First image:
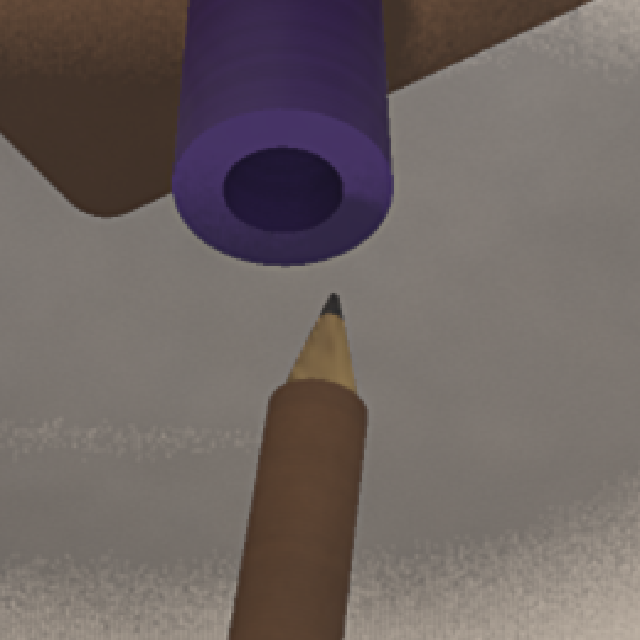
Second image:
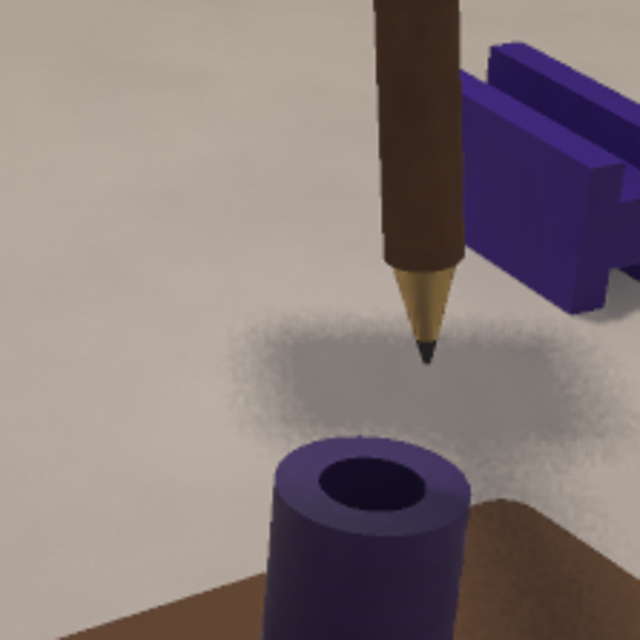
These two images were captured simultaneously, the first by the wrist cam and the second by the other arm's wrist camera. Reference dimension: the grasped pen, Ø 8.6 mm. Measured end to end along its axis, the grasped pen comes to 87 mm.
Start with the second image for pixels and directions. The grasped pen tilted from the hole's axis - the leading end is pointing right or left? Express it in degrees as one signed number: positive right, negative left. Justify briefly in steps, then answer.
Leading end at (427,362)
30 mm back along its center line: (419,102)
If it were straight, that would be at (456,102)
The difference has a component of 36.5 px left
At about 9.79 px/mm, that's 36.5 / 9.79 = 3.7 mm
Its back end leans asin(3.7 / 30) = 7° that way, so its leading end points right
Answer: 7
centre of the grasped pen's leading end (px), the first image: (334,296)
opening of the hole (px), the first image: (283,190)
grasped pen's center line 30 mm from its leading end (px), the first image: (292,595)
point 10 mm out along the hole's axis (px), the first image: (282,267)
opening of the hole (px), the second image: (372,484)
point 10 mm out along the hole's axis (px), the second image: (380,404)
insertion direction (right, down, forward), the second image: [-0.04, 0.88, 0.47]
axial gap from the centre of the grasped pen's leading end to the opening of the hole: 14.6 mm
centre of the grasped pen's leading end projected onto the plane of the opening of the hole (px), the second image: (414,479)
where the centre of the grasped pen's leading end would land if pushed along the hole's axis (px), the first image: (331,181)
